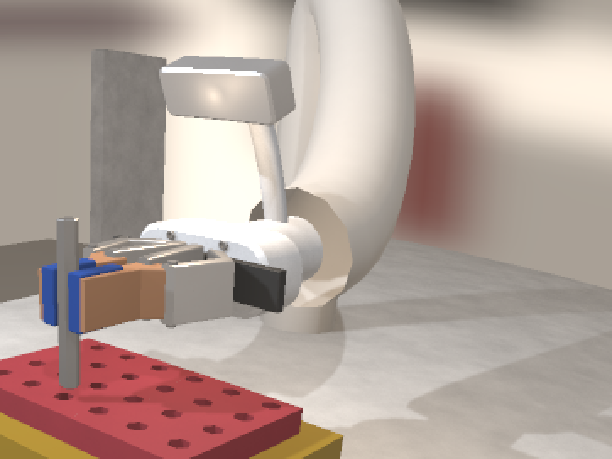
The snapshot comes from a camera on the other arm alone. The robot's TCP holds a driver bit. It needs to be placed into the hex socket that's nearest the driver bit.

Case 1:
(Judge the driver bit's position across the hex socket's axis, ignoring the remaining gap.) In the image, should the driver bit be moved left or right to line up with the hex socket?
Left

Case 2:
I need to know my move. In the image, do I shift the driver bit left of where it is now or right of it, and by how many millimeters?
Left of it, 2.8 mm
